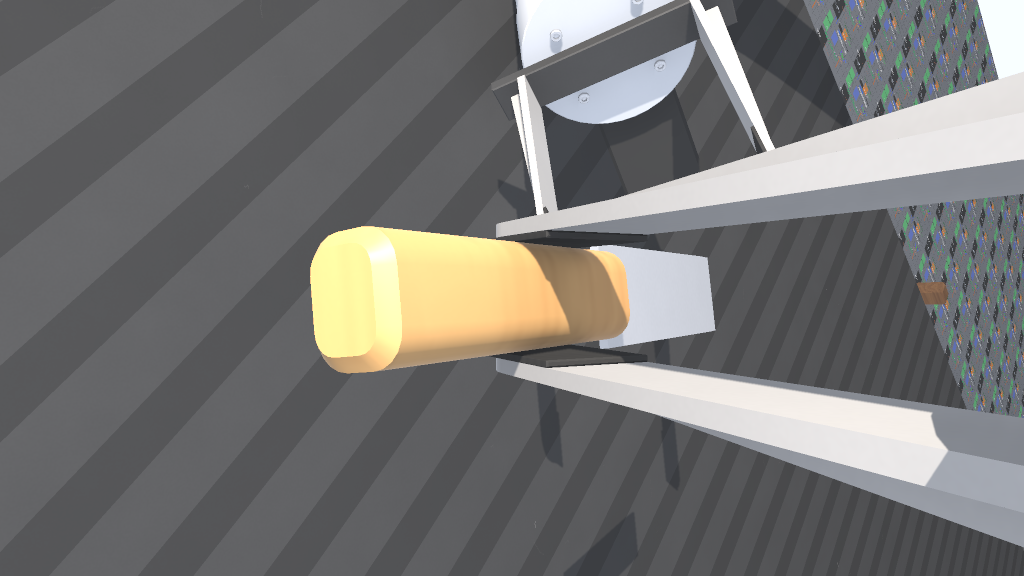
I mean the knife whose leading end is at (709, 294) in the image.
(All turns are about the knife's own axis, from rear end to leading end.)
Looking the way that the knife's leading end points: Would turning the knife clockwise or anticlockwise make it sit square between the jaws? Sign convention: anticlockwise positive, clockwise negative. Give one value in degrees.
-6
